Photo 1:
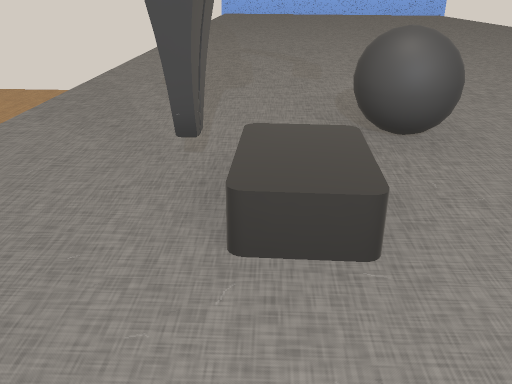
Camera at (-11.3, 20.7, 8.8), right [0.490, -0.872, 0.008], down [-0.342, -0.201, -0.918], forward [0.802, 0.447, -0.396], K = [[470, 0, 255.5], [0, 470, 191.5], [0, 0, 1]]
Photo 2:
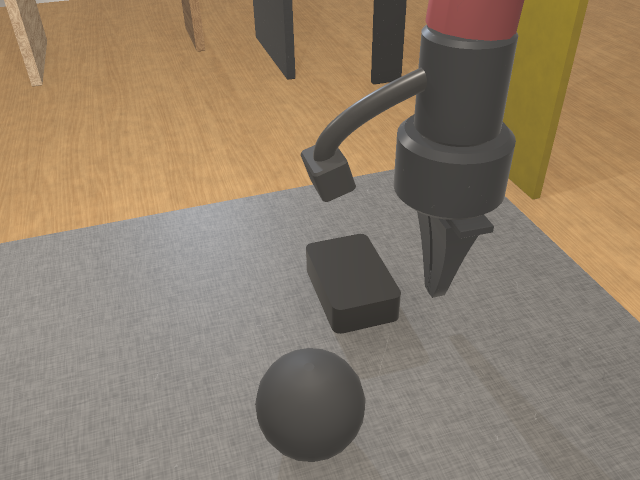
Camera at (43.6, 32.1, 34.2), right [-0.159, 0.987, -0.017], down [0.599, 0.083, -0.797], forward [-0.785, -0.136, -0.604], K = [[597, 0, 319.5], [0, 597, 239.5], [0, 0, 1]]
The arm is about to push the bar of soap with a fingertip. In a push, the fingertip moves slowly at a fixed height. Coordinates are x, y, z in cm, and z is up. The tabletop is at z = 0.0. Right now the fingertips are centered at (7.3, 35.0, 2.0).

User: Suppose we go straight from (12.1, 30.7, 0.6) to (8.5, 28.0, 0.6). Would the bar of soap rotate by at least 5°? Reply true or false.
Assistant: true
